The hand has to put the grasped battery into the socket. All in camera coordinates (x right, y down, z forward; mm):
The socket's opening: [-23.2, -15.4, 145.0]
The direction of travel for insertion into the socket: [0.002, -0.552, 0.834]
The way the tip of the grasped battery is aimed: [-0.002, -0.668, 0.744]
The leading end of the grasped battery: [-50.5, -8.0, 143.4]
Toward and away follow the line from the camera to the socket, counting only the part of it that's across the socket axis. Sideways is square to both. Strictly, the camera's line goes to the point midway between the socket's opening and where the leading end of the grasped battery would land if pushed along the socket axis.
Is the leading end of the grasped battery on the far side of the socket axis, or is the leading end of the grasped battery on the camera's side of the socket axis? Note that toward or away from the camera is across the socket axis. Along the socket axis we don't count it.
Far side

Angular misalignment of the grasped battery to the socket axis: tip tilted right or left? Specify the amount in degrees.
4° left

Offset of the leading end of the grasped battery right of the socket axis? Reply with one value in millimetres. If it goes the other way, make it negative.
-21.6

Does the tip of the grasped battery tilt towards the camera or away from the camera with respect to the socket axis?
Towards
